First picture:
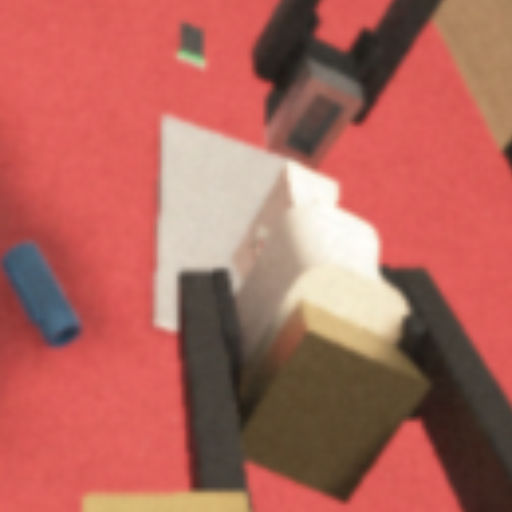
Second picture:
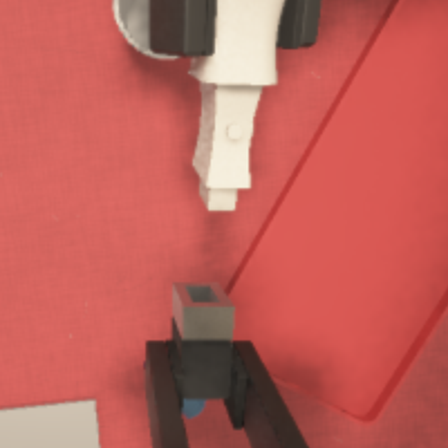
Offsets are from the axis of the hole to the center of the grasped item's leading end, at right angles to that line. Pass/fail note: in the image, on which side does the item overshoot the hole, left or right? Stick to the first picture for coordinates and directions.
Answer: Left
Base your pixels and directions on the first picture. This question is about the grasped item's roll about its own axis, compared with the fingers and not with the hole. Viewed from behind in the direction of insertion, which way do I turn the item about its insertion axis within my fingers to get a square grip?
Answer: Anticlockwise
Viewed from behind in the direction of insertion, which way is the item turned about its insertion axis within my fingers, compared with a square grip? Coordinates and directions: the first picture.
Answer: Clockwise
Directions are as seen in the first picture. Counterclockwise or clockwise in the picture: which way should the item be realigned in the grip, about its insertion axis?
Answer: counterclockwise
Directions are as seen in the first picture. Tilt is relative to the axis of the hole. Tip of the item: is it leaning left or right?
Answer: Left.
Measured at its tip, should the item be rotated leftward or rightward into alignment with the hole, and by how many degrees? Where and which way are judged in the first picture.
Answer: Rightward, 5°
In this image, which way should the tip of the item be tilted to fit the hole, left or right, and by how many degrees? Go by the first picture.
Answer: Right, 5 degrees
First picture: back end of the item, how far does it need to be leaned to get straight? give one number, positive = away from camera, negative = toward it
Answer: +9°
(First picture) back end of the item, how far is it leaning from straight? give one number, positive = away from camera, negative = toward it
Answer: -9°
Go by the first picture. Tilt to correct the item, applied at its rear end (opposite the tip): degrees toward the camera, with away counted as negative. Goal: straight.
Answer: -9°
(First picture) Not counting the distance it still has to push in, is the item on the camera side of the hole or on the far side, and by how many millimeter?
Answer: On the far side, 4.4 mm.
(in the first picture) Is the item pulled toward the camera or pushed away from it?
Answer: pushed
